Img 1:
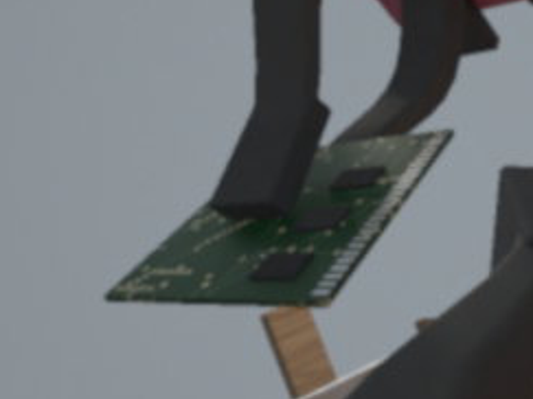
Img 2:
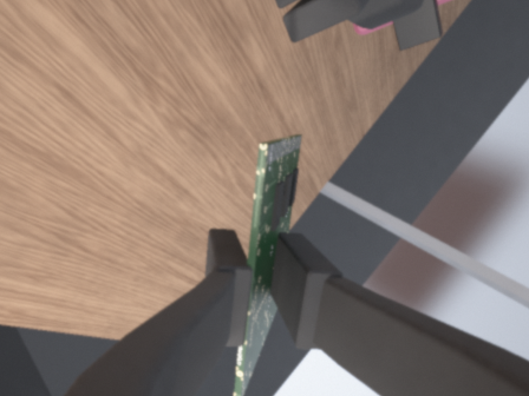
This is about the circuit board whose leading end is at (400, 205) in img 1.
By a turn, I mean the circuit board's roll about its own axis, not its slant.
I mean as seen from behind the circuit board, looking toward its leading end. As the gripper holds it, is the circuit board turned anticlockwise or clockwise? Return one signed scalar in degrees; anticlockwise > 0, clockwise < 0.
+24
